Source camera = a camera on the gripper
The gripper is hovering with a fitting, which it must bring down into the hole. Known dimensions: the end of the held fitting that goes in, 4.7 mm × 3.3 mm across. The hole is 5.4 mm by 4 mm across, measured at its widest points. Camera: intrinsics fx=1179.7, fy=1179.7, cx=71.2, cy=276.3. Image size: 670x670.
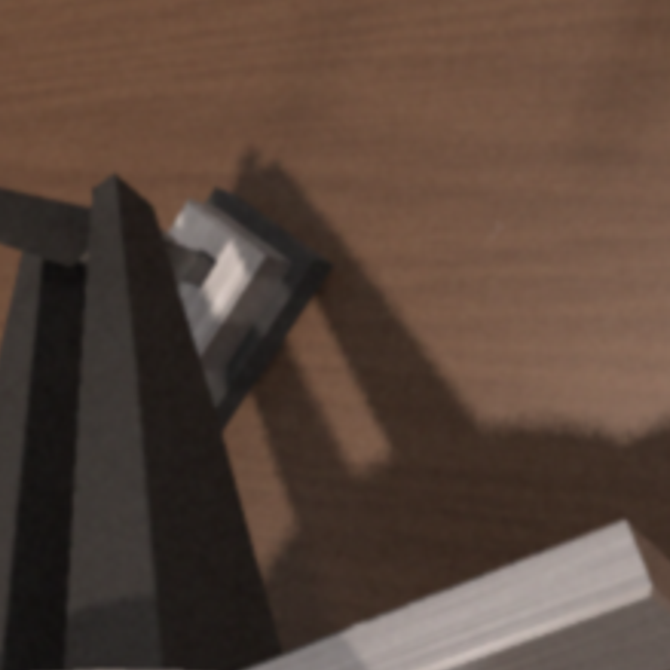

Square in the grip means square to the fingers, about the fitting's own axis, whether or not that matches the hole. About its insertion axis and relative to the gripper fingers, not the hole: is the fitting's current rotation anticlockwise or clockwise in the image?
anticlockwise
